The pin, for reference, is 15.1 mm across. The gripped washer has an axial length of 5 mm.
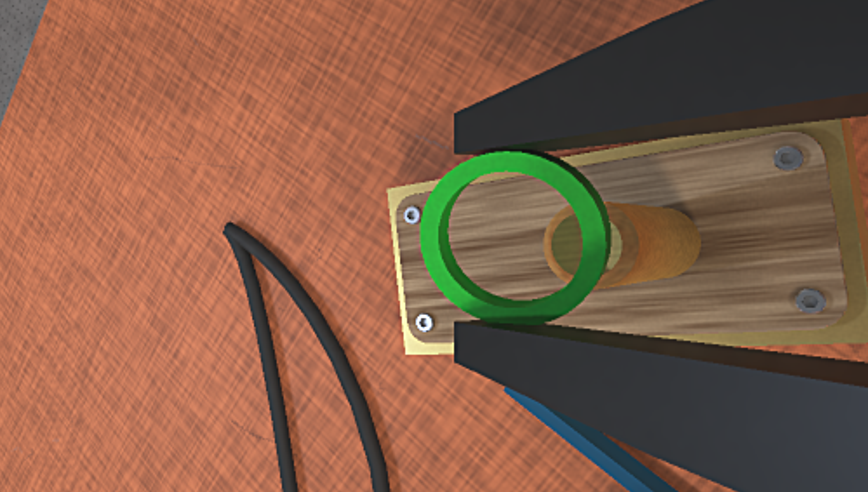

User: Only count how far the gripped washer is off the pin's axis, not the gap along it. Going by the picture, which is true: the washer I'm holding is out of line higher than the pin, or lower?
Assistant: higher
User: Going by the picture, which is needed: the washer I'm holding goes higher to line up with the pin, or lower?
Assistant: lower
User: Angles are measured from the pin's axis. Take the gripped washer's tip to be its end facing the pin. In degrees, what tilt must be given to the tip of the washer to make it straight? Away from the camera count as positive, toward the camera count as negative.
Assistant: -5°
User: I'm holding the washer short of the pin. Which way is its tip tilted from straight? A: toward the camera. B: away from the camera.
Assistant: B
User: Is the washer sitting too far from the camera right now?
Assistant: Yes
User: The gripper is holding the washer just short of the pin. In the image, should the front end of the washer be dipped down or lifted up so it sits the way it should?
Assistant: down
